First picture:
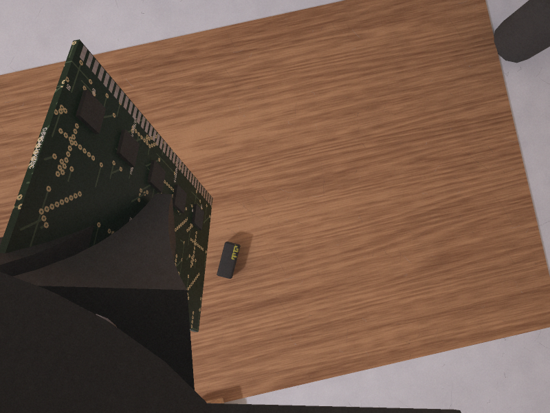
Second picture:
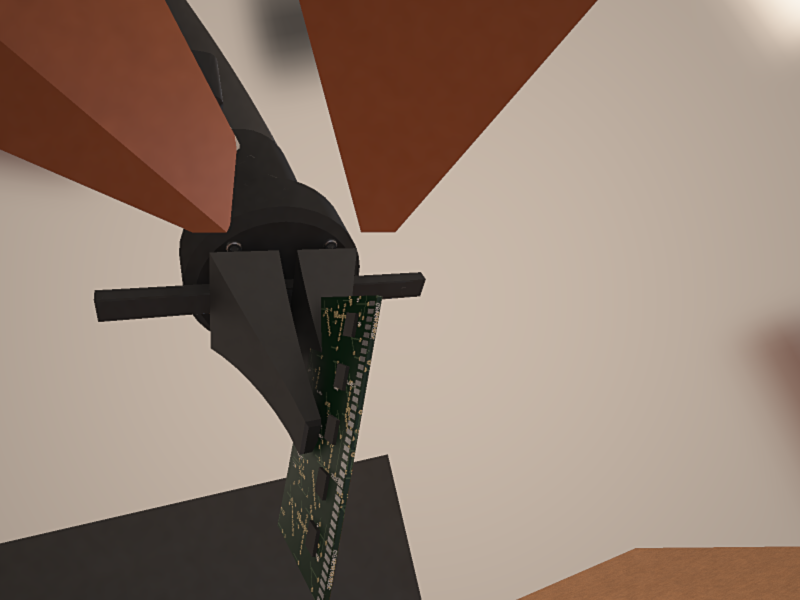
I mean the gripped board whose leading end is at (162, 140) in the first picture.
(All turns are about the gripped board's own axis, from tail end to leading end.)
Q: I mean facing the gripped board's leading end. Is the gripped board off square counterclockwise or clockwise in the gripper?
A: Clockwise
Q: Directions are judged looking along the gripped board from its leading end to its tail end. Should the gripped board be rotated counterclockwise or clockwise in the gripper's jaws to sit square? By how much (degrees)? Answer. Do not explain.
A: Counterclockwise, 15°
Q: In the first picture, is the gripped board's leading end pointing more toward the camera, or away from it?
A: Away
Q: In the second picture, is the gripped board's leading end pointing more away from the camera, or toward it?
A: Toward
